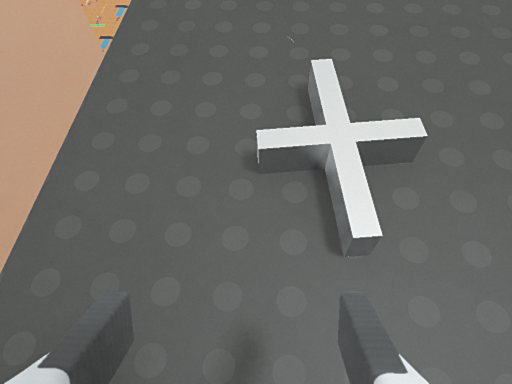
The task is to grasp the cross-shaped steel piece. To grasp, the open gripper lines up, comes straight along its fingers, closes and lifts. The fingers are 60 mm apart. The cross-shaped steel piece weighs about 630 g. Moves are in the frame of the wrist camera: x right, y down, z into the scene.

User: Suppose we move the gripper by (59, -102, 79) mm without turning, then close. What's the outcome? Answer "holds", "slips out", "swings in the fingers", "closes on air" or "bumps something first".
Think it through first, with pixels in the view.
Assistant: Open fingertips: (300, 64) and (419, 63)
Their height above the table: 66 mm
Way in: clear.
Between the pads: nothing. They close 50 mm short of it.
Answer: closes on air
